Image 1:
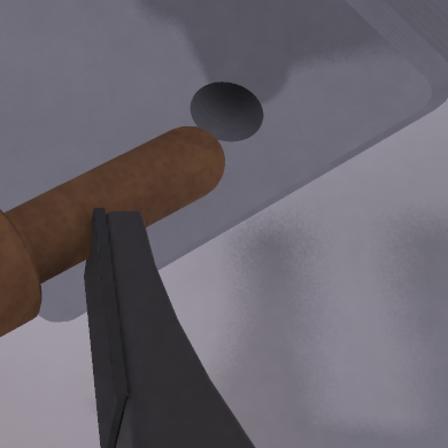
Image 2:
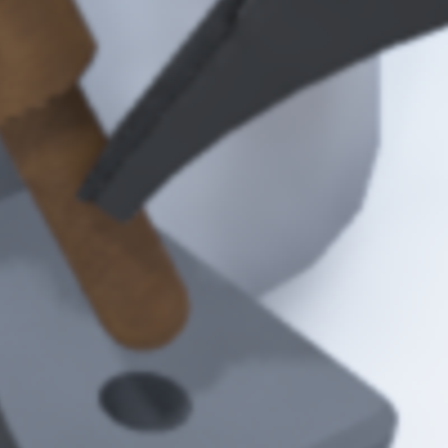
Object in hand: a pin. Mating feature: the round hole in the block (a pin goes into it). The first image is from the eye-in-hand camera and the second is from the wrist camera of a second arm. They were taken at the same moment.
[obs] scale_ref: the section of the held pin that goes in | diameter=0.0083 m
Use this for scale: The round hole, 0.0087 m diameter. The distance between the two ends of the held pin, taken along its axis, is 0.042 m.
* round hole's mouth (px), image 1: (226, 112)
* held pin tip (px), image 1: (214, 149)
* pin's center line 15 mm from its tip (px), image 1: (110, 202)
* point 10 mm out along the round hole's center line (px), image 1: (203, 165)
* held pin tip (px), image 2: (161, 341)
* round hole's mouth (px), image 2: (145, 401)
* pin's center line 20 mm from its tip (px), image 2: (68, 165)
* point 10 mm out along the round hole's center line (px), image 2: (159, 320)
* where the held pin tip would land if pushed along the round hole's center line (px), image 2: (150, 400)
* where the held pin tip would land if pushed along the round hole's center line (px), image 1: (230, 110)
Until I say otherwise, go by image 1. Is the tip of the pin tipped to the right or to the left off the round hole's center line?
right
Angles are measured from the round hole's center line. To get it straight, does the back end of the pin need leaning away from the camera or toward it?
Toward the camera
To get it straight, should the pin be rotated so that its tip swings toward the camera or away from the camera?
Away from the camera
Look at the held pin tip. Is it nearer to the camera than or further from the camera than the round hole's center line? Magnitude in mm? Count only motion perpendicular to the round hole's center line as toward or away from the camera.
nearer, 0.4 mm
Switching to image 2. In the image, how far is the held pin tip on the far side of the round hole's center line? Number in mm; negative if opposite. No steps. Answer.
0.3
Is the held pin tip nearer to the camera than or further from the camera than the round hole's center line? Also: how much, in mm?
further, 0.3 mm
